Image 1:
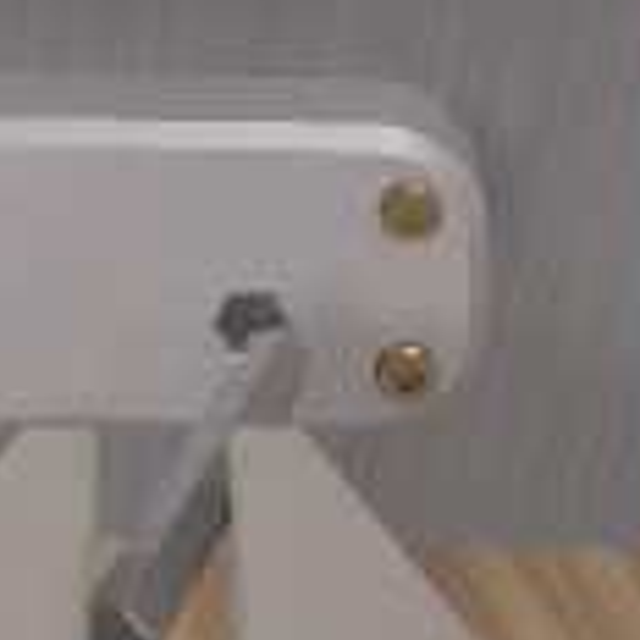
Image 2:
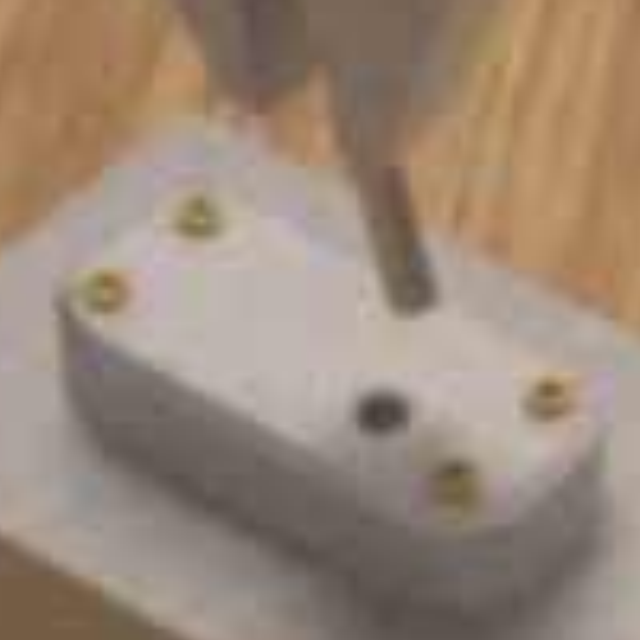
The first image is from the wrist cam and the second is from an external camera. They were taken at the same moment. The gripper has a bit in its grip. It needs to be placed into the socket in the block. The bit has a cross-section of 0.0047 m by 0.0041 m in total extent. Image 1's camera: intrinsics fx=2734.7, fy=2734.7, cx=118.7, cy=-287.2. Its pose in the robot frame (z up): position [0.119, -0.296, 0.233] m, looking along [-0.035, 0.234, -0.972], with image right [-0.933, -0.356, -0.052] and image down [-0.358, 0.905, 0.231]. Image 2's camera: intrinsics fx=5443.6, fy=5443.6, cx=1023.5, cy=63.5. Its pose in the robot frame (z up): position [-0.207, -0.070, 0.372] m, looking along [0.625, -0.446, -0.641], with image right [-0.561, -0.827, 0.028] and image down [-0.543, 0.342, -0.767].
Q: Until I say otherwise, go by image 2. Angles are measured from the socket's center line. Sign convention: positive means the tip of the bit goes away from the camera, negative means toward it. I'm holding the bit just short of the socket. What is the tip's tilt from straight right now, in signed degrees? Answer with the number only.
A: -10

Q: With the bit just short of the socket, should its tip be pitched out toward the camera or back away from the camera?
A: Back away from the camera

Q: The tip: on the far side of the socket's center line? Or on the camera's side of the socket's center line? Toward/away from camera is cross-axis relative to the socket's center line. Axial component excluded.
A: Far side

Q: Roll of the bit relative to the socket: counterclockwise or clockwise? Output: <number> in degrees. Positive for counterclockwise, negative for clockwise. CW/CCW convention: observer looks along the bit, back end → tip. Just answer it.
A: 16

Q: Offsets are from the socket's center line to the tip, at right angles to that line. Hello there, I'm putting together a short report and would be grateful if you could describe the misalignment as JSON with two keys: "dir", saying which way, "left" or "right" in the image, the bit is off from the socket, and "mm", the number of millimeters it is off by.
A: {"dir": "right", "mm": 3}

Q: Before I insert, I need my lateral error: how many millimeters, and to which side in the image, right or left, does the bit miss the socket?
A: 3 mm, right

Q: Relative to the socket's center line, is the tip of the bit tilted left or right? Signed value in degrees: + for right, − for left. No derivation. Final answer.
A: 11
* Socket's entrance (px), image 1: (251, 328)
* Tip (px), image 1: (278, 357)
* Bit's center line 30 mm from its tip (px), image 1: (141, 596)
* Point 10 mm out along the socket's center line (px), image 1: (250, 397)
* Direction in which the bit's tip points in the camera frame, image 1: [0.30, -0.21, 0.93]
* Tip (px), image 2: (415, 304)
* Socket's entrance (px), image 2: (380, 411)
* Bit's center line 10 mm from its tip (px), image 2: (386, 203)
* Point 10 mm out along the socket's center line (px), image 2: (374, 322)
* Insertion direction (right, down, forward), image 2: [-0.03, 0.77, 0.64]
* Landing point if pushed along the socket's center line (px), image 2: (420, 398)
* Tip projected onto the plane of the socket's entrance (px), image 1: (277, 287)

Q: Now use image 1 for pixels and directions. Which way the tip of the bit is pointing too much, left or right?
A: It points too much to the right.

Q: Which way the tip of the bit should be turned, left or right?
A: It should be turned to the left.

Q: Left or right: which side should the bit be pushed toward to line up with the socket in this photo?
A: left

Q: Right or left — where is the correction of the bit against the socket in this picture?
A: Left
